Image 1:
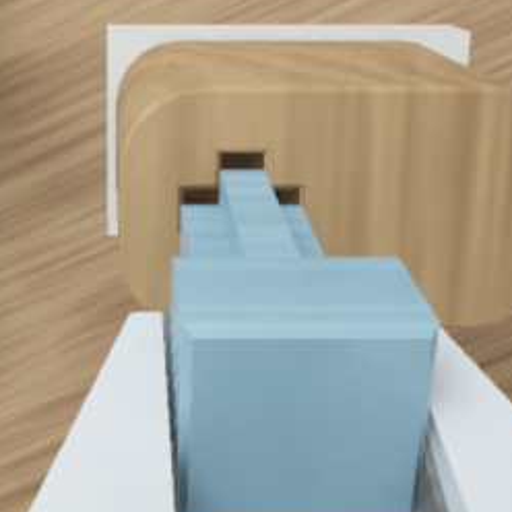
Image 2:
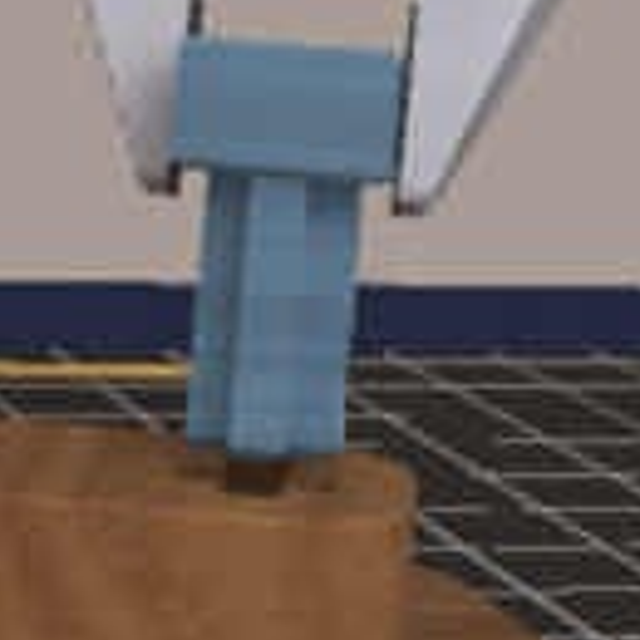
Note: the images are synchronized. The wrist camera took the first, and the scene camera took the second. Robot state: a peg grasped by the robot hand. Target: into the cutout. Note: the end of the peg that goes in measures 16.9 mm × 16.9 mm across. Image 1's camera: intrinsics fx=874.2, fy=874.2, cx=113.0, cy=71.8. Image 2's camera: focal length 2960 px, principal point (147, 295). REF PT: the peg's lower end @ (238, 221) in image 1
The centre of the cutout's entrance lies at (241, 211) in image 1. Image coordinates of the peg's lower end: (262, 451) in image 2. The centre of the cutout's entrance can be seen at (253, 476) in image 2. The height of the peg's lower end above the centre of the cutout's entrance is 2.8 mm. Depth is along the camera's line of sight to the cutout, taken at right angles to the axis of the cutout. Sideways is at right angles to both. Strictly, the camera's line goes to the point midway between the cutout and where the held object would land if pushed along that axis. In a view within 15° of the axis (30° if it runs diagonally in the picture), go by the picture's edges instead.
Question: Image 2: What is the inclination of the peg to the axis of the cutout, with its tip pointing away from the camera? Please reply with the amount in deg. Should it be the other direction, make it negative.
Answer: -5

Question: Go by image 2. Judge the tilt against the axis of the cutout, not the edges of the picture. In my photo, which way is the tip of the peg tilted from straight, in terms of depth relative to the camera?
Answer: Toward the camera

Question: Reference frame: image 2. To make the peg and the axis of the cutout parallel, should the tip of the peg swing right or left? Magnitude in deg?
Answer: Right, 1°

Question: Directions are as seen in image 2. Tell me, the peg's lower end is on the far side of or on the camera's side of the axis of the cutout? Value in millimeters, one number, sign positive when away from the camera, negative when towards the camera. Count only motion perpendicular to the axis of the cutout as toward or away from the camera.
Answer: 0.5

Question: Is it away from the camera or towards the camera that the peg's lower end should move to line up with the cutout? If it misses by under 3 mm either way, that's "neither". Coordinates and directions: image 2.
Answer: neither

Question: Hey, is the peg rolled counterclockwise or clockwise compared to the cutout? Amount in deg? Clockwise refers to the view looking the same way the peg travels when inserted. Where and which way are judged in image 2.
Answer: 0°
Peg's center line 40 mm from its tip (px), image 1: (293, 402)
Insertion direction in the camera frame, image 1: [-0.01, -0.20, 0.98]
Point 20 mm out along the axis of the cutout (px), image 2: (265, 299)
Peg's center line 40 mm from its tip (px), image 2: (293, 93)
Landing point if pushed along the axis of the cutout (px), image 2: (260, 475)
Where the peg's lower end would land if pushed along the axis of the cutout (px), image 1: (235, 214)
